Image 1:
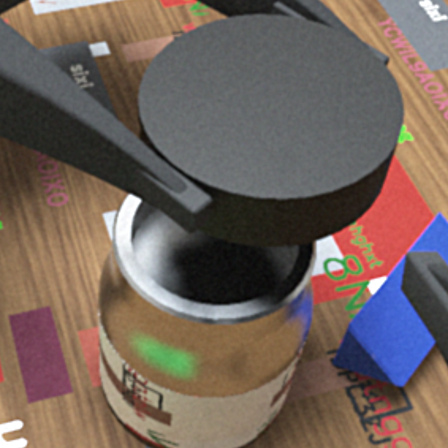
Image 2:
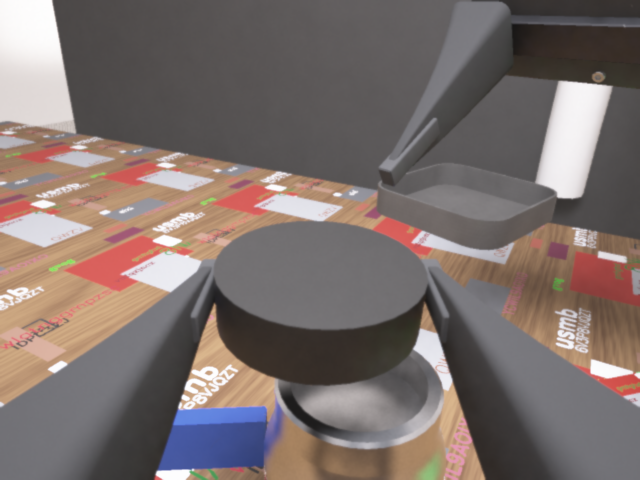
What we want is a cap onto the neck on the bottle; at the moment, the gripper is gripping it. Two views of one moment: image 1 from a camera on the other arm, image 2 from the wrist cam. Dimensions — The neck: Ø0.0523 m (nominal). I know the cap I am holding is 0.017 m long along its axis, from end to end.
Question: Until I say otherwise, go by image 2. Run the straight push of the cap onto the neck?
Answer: Not yet. Swing the cap's back end 2.0 degrees farther from the camera, pivoting on its leading end. Move the cap 13.0 mm right. Then guide it straight on.
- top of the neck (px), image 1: (214, 233)
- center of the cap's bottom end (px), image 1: (262, 149)
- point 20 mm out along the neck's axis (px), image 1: (222, 183)
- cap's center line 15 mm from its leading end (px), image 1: (268, 103)
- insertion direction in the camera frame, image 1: [0.00, 0.61, 0.79]
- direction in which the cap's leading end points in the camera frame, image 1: [0.04, 0.62, 0.78]
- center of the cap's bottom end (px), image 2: (318, 314)
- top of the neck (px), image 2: (358, 378)
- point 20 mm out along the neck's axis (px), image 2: (362, 324)
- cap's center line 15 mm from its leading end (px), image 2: (320, 270)
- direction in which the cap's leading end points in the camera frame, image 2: [-0.05, 0.89, 0.45]
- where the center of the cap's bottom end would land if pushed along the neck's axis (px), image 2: (316, 375)
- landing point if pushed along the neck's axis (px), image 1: (250, 207)

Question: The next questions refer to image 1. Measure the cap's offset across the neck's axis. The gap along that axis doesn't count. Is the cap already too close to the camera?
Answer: No

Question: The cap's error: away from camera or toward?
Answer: Away from the camera.
